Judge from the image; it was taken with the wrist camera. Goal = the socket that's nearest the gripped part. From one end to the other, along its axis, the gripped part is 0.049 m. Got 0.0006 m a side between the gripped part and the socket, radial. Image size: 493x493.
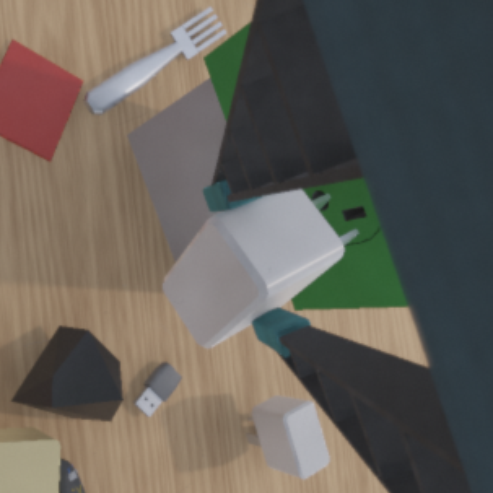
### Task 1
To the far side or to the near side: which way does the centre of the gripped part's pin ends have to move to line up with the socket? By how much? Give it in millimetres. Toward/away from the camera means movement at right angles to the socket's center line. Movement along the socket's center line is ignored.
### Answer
2 mm to the far side
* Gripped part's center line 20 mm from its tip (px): [281, 251]
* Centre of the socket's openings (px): [334, 197]
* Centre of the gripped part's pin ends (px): [327, 228]
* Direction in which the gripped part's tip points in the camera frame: [0.79, -0.36, 0.50]
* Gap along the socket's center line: 10 mm
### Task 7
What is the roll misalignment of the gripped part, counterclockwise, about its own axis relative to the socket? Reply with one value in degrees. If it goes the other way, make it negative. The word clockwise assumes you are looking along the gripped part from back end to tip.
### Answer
24
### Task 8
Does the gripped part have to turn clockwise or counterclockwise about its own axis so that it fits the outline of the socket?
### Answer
Clockwise
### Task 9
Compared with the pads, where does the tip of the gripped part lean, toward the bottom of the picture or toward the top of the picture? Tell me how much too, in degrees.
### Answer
0°
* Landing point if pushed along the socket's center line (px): [349, 217]
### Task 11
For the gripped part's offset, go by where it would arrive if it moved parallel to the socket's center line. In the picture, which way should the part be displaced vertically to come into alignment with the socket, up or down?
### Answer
Up
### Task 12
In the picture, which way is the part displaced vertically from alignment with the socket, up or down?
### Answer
Down
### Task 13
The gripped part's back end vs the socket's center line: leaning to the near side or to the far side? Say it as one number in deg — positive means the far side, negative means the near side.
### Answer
-3
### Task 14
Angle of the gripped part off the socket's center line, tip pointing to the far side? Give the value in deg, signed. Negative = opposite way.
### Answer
3
